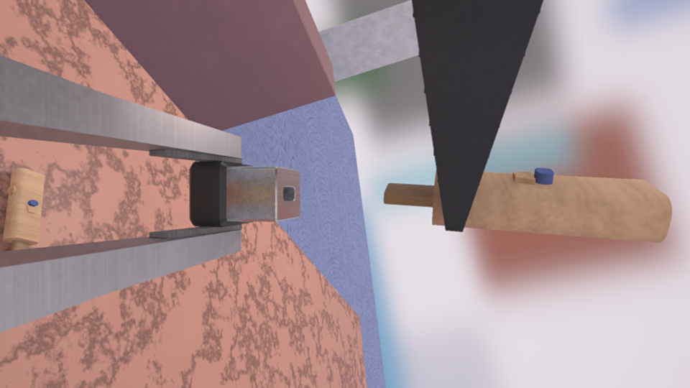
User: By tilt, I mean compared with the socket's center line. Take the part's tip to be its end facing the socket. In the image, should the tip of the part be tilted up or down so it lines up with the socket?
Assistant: down
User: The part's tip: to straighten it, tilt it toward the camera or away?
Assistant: Toward, by 3°.
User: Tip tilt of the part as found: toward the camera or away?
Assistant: As found, the tip is tilted 3° away from the camera.
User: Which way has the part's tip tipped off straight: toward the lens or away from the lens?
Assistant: Away from the lens, by 3°.
